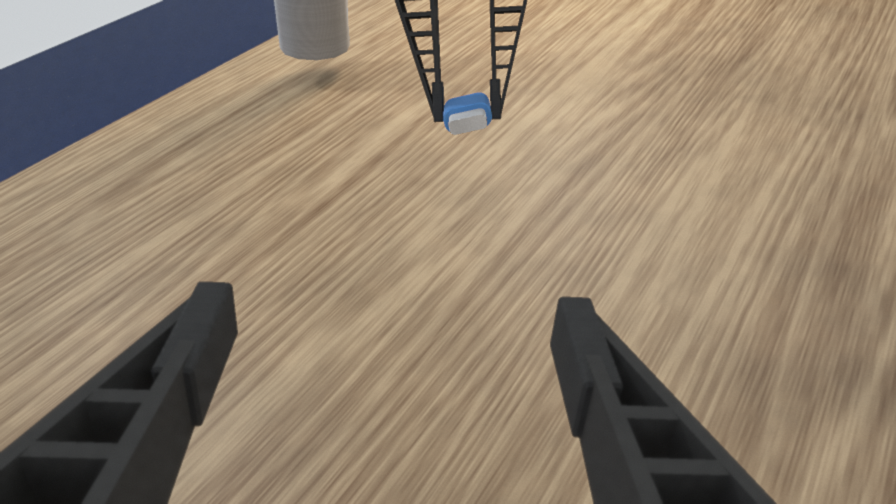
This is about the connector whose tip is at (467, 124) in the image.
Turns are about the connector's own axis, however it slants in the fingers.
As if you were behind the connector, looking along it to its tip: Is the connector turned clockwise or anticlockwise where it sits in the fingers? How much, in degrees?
9.0 deg clockwise

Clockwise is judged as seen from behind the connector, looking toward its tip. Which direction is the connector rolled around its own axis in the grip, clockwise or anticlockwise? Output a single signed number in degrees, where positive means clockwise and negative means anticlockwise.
9.0

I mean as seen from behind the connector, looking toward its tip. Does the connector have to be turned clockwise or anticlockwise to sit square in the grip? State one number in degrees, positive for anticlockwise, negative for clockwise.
9.0

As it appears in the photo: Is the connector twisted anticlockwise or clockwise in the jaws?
anticlockwise
